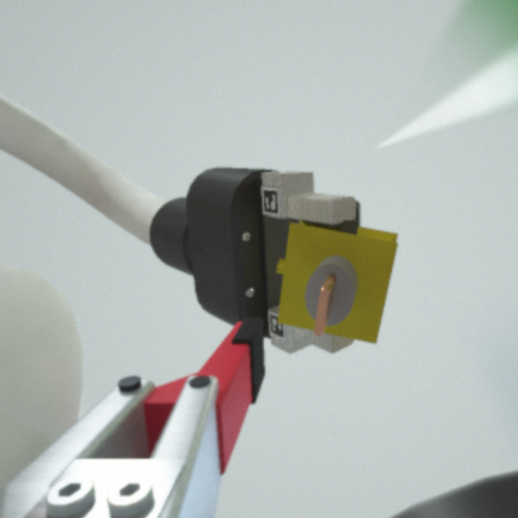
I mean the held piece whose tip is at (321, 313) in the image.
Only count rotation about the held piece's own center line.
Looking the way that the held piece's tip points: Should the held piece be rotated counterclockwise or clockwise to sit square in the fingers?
clockwise
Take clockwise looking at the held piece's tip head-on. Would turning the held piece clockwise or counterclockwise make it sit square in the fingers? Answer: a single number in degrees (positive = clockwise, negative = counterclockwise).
-9
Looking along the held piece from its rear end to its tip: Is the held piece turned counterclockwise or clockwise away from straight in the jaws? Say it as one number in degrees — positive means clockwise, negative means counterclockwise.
-9
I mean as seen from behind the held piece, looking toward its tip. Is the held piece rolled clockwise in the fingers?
no
